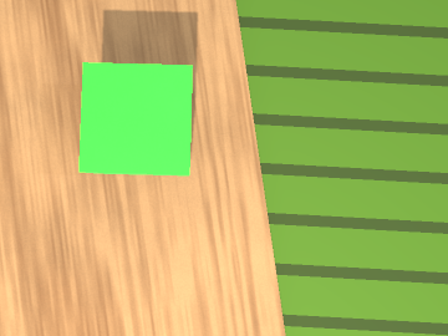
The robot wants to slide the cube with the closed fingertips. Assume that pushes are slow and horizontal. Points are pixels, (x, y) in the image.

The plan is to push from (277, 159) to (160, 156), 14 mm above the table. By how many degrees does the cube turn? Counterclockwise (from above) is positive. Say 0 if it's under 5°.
-35
